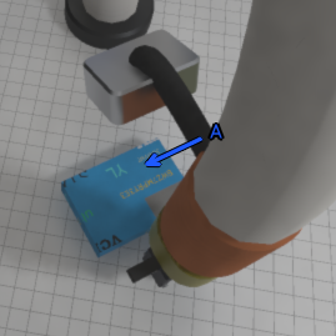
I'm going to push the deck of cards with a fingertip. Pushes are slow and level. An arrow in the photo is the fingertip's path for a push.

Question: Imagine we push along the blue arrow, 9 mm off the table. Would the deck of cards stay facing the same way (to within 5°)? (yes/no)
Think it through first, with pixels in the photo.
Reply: The push goes from (200, 139) to (147, 163).
In the photo, it goes mostly left.
The center of mass is at (128, 195).
The push's line passes above the center of mass.
Pushing left, above the center of mass, turns it counterclockwise.
Answer: no
